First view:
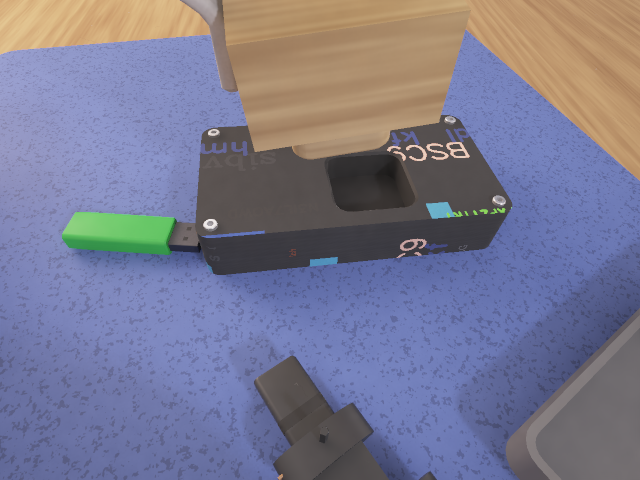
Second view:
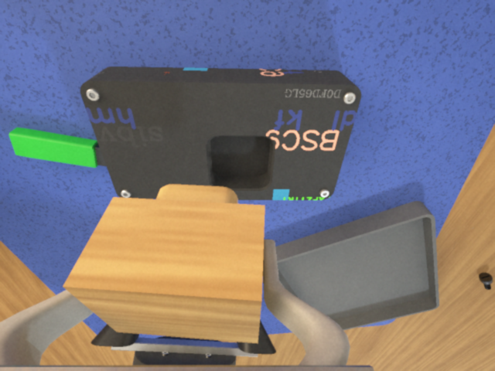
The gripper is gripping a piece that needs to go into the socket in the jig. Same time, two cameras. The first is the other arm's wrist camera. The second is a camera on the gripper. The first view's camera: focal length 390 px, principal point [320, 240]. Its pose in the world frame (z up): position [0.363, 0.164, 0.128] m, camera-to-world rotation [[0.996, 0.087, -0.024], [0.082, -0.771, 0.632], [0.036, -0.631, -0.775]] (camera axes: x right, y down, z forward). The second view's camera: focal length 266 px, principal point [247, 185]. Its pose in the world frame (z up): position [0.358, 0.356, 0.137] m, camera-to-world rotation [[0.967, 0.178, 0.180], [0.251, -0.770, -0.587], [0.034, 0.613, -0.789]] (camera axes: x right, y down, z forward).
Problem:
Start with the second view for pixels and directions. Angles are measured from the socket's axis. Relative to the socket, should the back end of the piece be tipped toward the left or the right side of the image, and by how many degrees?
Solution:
Toward the right side, 5.2 degrees
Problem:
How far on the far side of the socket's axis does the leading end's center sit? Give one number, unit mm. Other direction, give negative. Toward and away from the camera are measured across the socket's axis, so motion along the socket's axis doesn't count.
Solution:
4
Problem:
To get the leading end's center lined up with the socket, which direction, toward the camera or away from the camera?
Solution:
Toward
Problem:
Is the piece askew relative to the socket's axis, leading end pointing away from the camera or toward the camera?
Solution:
Toward
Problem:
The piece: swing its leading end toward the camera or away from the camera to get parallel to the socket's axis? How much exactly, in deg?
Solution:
8.7° away
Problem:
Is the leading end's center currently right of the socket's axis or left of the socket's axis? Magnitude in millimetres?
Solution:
17 mm left
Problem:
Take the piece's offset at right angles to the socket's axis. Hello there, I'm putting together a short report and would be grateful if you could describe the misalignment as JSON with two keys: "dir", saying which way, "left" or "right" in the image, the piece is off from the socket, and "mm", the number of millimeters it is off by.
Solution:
{"dir": "left", "mm": 17}
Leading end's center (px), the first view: [334, 121]
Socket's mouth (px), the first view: [369, 179]
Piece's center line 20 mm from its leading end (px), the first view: [334, 68]
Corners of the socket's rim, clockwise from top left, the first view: [324, 156], [397, 151], [419, 204], [337, 211]
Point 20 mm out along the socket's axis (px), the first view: [377, 137]
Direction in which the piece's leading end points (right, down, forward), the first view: [0.04, 0.50, 0.86]
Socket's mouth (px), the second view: [240, 165]
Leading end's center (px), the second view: [202, 209]
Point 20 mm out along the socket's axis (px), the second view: [241, 189]
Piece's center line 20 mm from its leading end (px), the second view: [192, 251]
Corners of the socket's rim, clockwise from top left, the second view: [207, 137], [274, 137], [269, 189], [211, 189]
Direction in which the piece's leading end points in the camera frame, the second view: [0.07, -0.72, 0.69]
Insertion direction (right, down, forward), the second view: [-0.03, -0.61, 0.79]
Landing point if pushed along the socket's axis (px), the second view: [208, 170]
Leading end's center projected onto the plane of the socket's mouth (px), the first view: [329, 187]
